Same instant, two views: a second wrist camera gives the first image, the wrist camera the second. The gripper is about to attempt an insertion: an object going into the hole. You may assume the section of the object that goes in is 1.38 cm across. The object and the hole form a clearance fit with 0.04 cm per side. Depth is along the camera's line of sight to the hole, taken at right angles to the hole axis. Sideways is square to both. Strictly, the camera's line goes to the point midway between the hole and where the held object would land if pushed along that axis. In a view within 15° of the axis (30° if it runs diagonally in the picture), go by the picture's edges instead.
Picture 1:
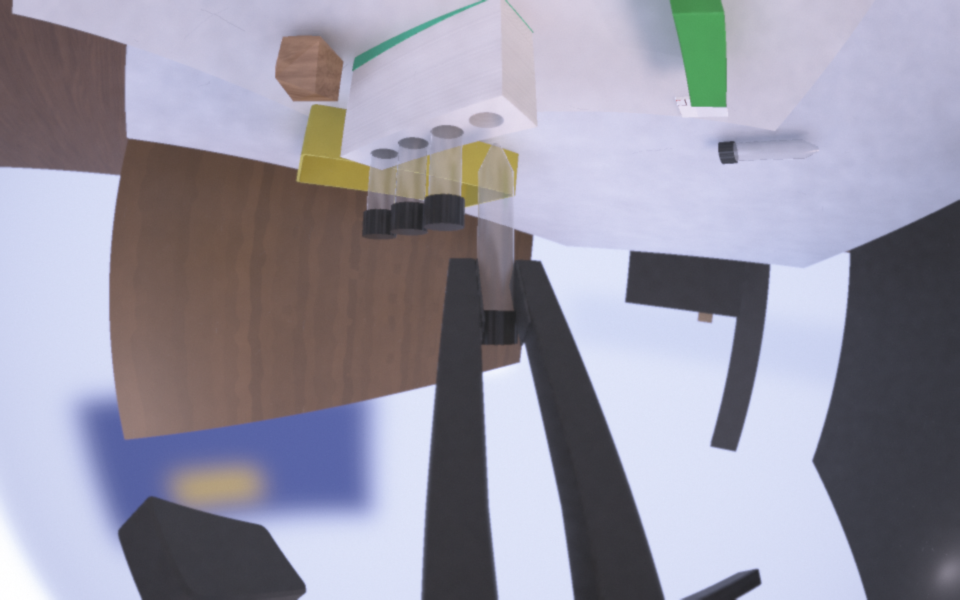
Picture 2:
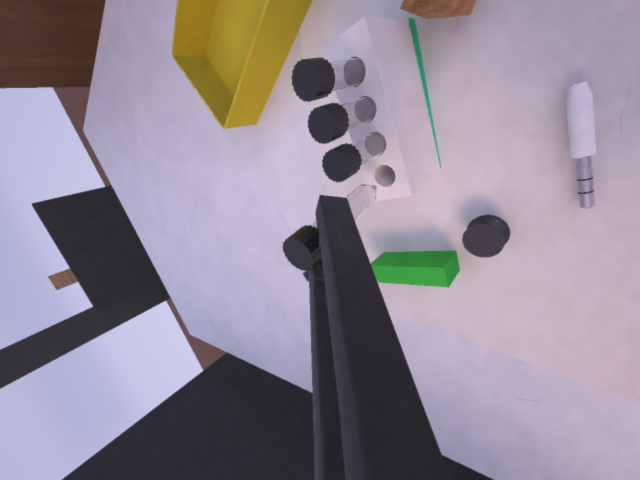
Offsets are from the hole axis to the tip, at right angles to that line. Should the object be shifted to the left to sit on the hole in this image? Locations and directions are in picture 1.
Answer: Yes
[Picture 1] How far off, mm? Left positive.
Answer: -4 mm
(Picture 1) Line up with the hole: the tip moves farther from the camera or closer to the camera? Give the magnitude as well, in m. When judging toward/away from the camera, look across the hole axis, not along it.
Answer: closer, 0.001 m
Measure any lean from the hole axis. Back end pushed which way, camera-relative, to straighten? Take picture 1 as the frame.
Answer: Away from the camera.
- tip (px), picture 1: (496, 144)
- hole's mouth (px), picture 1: (486, 120)
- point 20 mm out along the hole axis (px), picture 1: (485, 164)
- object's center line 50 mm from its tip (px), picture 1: (495, 266)
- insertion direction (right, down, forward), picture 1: [0.01, -1.00, -0.01]
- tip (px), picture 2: (374, 187)
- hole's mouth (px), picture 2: (384, 176)
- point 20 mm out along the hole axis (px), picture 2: (369, 187)
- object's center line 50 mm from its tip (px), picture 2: (331, 224)
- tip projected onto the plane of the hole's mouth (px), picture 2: (382, 181)
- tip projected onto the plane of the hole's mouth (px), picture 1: (496, 121)
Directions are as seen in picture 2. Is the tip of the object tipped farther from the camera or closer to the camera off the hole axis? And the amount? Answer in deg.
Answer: farther, 2°
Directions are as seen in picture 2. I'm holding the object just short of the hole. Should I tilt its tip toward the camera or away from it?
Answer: Toward the camera.
